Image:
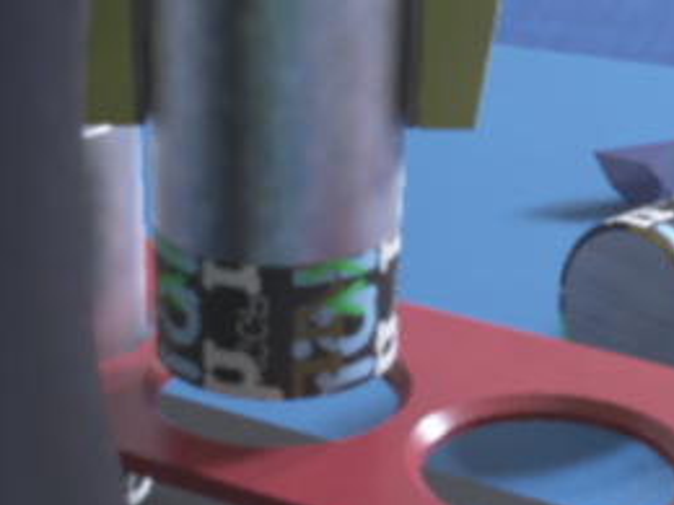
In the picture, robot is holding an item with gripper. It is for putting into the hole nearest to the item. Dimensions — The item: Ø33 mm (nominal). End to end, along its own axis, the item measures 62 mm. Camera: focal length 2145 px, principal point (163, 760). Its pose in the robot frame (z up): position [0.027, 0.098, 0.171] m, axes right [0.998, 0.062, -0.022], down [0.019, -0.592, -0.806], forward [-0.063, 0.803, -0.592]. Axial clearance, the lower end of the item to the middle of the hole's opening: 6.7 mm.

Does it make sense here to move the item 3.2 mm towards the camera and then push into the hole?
No. That move goes the wrong way. Move the item 3.2 mm away from the camera. Then push it straight in.
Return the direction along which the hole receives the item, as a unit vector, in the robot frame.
[0.00, 0.00, -1.00]
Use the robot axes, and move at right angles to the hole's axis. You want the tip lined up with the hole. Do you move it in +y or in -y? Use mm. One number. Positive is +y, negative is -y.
3.2
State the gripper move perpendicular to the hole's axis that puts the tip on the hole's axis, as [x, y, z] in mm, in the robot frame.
[0.2, 3.2, 0.0]
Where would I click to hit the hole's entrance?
(276, 382)
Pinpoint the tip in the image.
(274, 348)
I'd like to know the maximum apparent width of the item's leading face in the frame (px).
238
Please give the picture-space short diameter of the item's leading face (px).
104
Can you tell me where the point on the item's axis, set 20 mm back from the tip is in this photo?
(276, 210)
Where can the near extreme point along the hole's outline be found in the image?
(275, 440)
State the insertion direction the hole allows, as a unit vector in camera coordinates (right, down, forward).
[0.02, 0.81, 0.59]
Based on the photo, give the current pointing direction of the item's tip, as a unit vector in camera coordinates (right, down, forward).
[0.02, 0.81, 0.59]
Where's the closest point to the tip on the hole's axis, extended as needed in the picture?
(276, 338)
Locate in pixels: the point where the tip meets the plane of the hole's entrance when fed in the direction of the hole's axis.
(274, 393)
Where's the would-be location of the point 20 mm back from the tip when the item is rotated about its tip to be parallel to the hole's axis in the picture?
(276, 210)
